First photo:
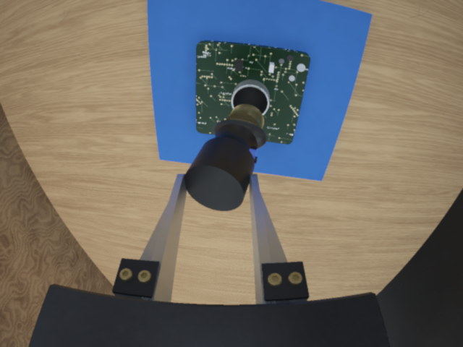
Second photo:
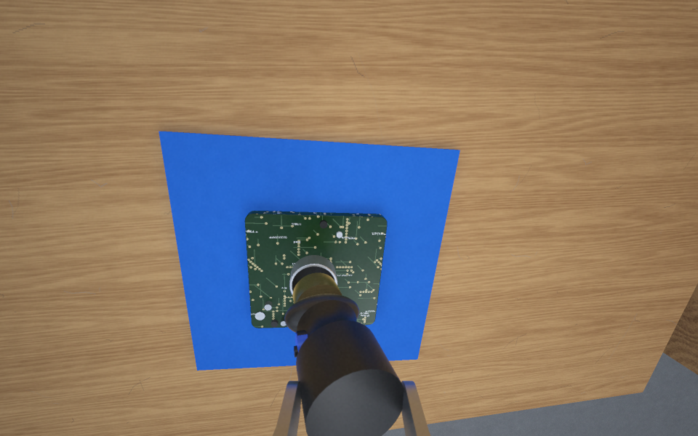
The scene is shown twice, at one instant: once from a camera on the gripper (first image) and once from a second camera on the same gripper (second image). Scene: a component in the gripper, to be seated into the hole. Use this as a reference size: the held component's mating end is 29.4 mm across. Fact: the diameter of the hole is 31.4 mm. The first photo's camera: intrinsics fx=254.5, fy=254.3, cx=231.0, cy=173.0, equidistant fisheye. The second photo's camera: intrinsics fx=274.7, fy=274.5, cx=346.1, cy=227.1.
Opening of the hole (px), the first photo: (250, 102)
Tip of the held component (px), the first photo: (247, 118)
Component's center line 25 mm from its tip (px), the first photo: (239, 134)
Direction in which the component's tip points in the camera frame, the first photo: [0.29, -0.65, 0.70]
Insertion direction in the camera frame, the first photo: [0.12, -0.64, 0.76]
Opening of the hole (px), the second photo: (313, 285)
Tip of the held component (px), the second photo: (315, 292)
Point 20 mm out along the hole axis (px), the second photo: (314, 302)
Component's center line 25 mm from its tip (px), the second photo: (323, 314)
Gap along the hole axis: 18.6 mm
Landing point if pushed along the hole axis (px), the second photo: (314, 277)
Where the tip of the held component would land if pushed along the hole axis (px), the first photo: (248, 109)
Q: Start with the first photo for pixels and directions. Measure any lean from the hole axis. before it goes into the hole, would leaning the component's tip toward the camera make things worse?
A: yes
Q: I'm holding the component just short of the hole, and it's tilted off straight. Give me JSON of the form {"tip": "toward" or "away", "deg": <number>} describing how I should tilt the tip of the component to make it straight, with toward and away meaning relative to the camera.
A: {"tip": "away", "deg": 4}
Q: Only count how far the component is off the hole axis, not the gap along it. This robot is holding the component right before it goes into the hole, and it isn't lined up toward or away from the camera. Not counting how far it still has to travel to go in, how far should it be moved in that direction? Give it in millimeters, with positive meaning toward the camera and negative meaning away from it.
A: +6.7 mm
